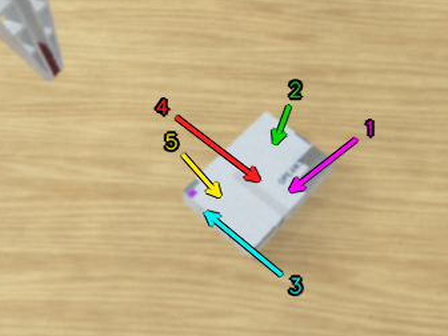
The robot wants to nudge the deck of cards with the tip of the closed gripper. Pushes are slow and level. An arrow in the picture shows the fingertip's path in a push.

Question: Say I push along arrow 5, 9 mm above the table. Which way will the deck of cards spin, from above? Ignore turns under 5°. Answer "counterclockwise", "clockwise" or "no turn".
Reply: counterclockwise
